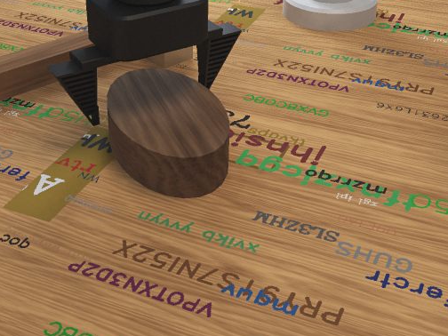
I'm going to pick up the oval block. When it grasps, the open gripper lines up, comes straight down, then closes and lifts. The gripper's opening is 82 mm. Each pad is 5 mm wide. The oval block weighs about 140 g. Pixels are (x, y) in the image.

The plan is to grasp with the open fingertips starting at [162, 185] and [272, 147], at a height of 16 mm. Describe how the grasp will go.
A finger catches its edge, and pushes it aside.
